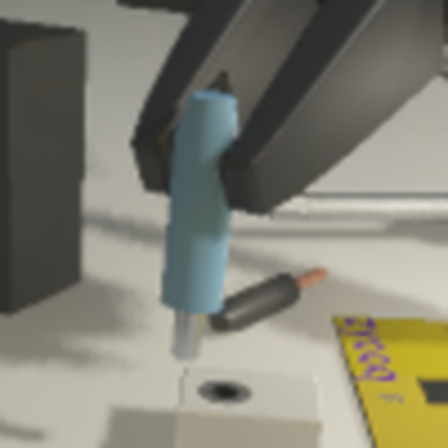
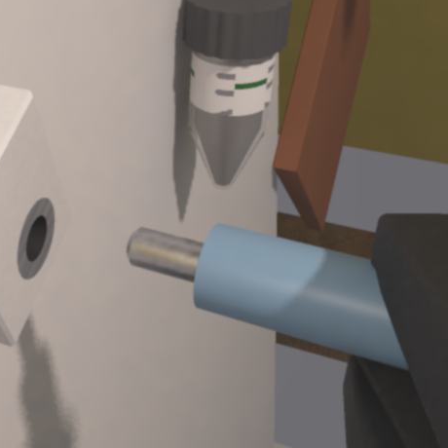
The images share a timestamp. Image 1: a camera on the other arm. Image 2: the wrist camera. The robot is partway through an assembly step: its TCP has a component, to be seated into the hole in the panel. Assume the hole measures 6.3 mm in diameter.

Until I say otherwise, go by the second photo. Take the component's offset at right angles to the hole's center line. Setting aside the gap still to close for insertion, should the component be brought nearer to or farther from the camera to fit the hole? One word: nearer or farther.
nearer
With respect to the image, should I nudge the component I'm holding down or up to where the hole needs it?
down
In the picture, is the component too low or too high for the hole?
It's too high in the picture.
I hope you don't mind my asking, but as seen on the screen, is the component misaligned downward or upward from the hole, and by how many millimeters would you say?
Upward, 2.3 mm
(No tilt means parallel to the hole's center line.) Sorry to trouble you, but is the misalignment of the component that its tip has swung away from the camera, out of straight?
Yes
